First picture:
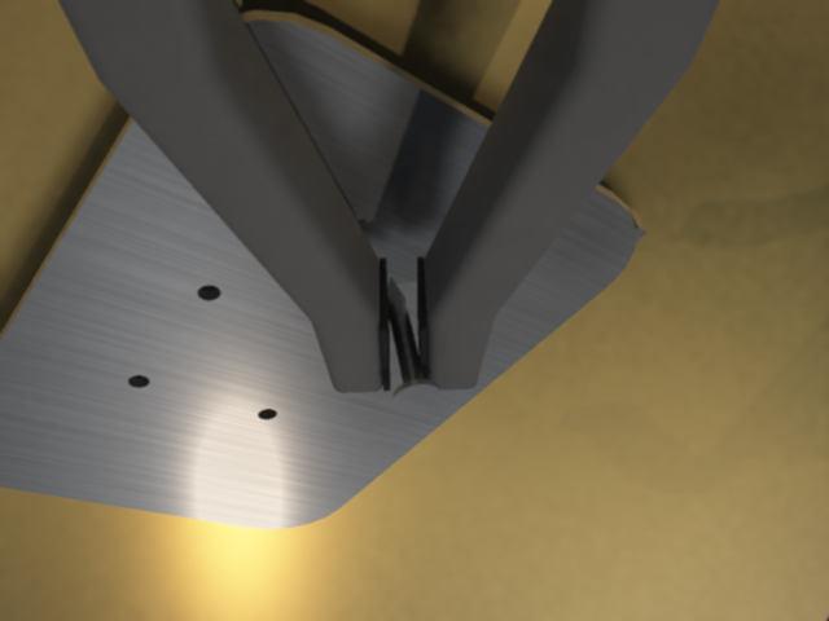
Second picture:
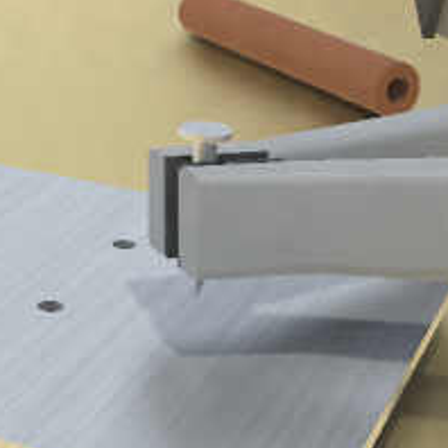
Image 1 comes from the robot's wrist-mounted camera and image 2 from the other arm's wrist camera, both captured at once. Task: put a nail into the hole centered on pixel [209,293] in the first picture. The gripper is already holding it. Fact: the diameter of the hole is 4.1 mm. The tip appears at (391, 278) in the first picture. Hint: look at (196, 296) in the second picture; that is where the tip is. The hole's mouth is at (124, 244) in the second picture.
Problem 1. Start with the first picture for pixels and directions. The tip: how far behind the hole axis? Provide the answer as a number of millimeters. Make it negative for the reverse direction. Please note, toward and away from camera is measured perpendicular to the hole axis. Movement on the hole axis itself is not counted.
-3.0
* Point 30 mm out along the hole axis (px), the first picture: (212, 433)
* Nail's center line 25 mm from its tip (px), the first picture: (415, 392)
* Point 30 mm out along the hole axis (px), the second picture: (132, 75)
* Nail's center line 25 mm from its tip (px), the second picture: (205, 137)
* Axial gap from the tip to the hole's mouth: 4.4 mm
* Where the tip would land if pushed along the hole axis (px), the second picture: (194, 323)
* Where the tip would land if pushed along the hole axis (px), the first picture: (387, 261)
